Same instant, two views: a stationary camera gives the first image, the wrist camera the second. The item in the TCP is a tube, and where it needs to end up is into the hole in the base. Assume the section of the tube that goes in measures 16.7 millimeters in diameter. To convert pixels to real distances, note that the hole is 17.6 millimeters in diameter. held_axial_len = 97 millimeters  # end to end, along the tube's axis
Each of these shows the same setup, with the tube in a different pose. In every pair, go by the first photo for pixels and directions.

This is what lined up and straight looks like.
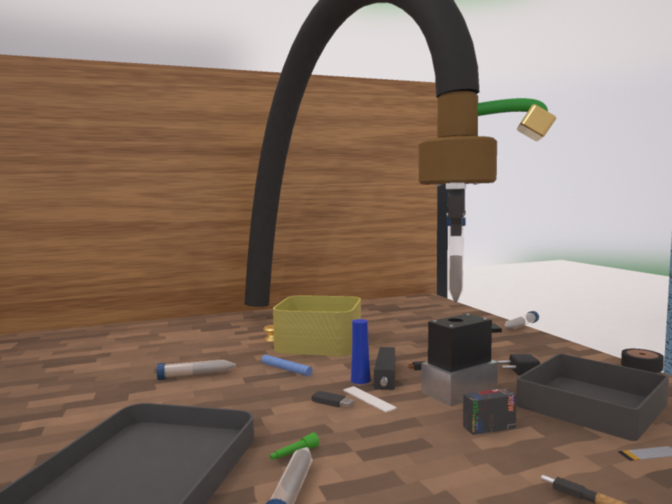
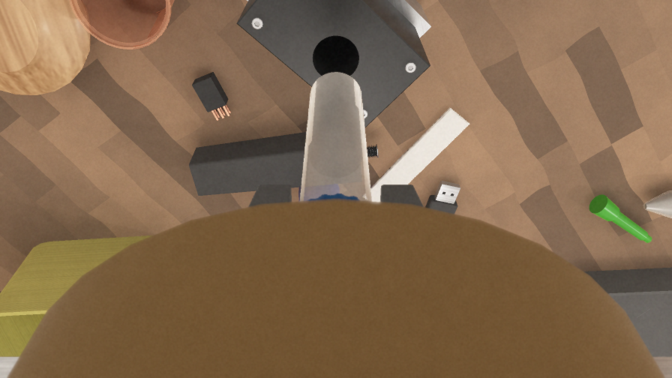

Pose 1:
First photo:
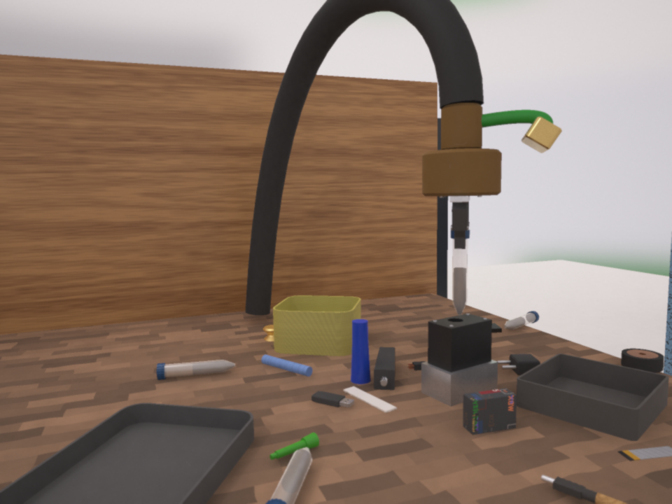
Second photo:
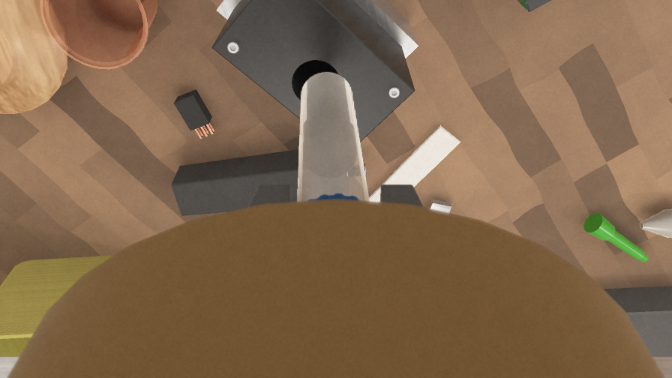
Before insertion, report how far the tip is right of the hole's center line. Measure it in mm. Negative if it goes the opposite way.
4.4
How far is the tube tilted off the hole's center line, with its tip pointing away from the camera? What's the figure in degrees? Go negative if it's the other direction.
2
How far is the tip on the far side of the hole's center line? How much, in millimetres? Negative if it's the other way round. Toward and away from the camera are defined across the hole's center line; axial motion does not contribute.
-3.7
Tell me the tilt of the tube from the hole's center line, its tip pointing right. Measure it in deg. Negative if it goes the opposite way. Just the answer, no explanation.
0
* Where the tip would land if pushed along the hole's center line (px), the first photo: [459, 321]
